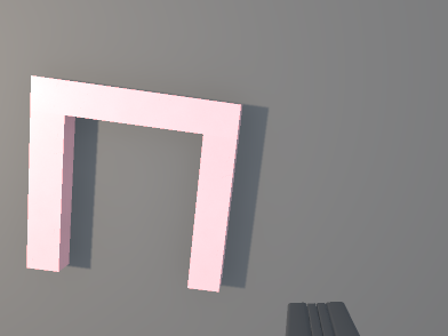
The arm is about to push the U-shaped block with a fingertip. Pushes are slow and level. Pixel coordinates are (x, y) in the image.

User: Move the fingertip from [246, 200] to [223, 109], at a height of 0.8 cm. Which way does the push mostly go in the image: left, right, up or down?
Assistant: up

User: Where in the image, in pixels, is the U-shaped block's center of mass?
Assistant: [134, 167]

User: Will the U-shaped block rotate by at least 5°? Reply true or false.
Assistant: true
